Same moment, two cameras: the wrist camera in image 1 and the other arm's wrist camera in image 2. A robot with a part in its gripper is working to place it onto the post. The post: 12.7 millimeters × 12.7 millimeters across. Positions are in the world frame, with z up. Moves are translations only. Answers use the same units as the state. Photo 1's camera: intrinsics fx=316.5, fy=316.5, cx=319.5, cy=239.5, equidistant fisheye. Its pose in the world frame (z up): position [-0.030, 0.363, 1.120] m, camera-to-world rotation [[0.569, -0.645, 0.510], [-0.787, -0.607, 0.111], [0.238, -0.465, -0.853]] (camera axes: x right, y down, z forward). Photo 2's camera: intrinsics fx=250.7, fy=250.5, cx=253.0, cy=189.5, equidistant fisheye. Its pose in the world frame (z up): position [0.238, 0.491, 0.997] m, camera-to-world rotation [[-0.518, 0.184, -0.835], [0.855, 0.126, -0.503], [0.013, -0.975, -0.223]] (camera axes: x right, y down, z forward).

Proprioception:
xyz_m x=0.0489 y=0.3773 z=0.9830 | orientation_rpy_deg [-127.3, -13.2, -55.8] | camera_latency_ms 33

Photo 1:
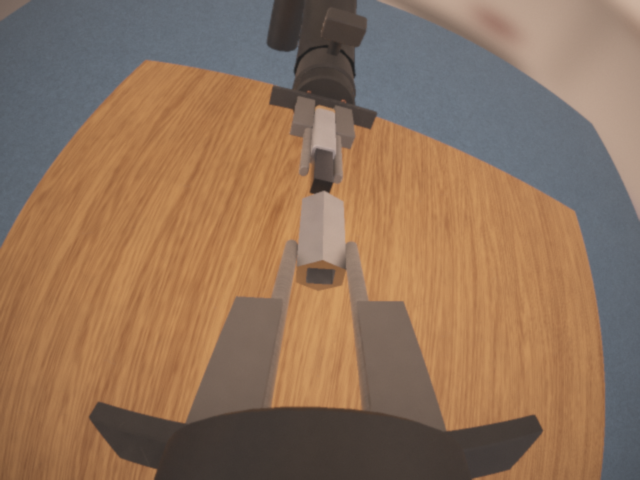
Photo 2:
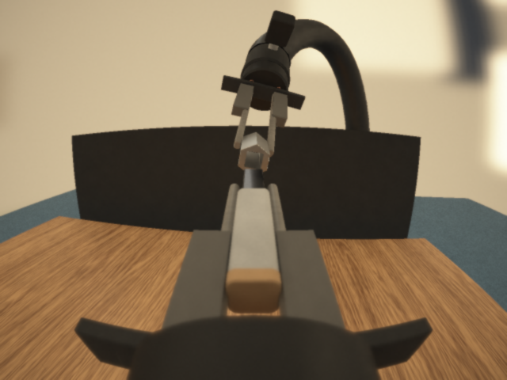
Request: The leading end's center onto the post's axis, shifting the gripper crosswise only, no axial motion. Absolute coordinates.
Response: x=0.0482 y=0.3766 z=0.9785
